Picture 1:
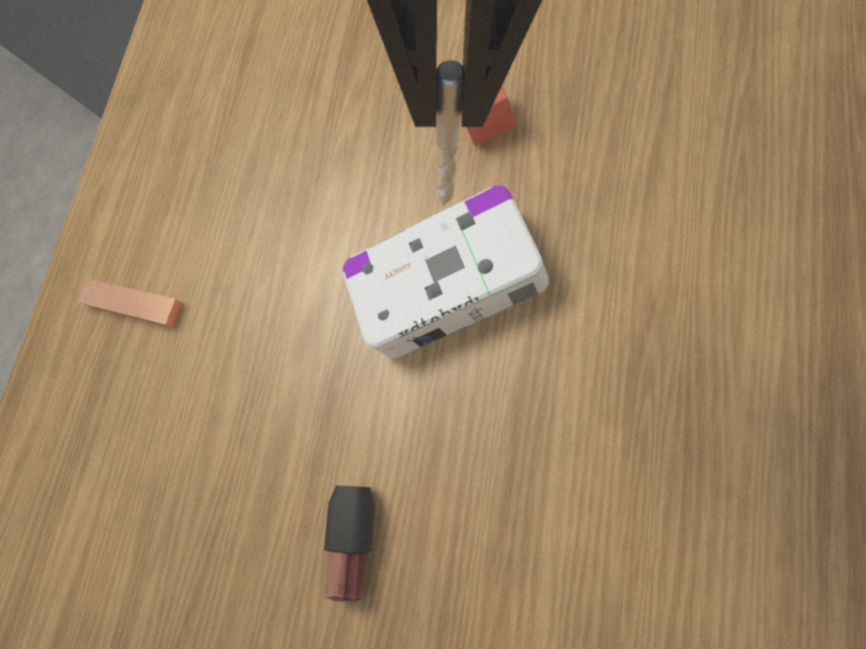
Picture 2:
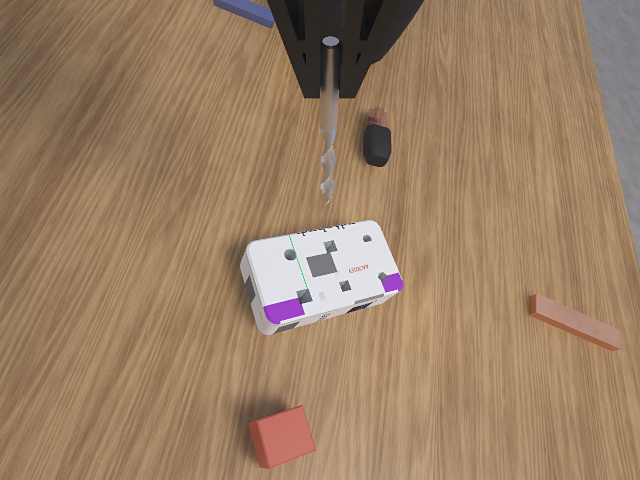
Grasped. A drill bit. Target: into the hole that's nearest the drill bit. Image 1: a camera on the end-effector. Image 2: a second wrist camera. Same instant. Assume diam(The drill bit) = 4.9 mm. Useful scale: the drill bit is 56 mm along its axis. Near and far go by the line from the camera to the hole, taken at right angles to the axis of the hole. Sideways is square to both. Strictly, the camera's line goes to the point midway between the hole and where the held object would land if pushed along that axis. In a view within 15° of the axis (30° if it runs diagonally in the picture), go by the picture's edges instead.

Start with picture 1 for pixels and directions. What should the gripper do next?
Swing the drill bit's upper end 12° left and 15° to the far side, pivoting on its leading end. Then push it straight in.
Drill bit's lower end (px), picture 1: (444, 197)
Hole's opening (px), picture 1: (485, 266)
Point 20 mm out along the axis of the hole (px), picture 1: (471, 242)
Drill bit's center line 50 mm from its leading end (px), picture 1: (449, 91)
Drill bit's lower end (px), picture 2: (326, 197)
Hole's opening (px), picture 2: (290, 254)
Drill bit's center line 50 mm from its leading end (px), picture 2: (330, 65)
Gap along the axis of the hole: 49.1 mm
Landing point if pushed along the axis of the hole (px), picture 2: (290, 254)
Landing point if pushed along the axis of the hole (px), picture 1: (485, 266)
